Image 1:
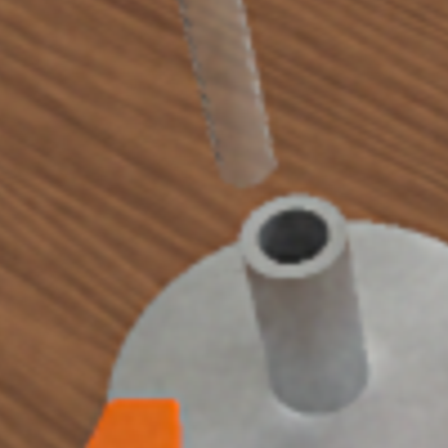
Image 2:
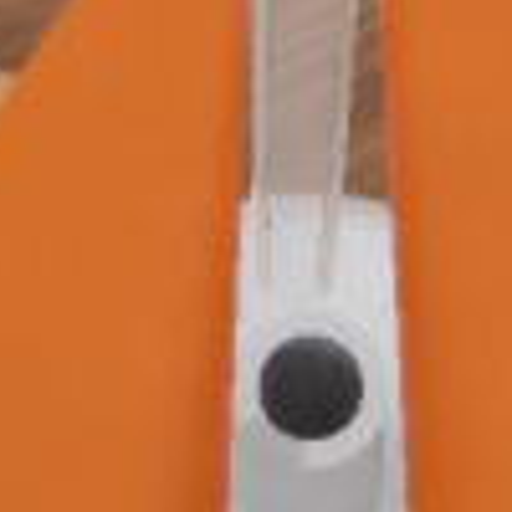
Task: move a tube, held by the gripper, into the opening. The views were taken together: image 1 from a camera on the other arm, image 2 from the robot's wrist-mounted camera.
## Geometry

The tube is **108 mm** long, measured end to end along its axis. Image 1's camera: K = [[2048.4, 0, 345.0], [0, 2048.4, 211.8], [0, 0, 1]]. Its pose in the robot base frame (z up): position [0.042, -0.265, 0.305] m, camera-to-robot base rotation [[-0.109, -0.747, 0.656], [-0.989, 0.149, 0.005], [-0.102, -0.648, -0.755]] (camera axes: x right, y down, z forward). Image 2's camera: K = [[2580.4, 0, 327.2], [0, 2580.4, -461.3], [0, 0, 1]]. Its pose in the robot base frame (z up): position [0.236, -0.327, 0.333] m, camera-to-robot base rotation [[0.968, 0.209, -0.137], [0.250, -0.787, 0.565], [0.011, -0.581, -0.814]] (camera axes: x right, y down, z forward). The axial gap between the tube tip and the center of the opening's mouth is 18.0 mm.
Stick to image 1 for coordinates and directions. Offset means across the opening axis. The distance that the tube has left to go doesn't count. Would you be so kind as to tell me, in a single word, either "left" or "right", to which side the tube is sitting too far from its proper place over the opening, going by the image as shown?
left
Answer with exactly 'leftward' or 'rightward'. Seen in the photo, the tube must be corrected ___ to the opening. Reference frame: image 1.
rightward
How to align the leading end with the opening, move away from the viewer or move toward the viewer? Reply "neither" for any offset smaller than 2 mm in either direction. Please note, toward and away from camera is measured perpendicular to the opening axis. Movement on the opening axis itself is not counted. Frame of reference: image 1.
away
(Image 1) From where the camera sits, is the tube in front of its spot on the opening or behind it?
in front
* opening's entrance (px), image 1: (293, 236)
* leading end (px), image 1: (246, 165)
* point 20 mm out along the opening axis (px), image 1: (274, 134)
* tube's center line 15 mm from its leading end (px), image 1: (227, 81)
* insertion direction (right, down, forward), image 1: [0.10, 0.65, 0.75]
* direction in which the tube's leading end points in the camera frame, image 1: [0.11, 0.66, 0.75]
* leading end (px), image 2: (293, 268)
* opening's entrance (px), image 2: (310, 387)
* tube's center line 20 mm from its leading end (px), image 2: (297, 179)
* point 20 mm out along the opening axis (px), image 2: (311, 312)
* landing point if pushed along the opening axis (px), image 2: (293, 337)
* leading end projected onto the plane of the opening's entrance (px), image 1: (265, 256)
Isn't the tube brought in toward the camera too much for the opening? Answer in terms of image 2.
No
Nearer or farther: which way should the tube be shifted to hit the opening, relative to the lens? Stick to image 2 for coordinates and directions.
Nearer
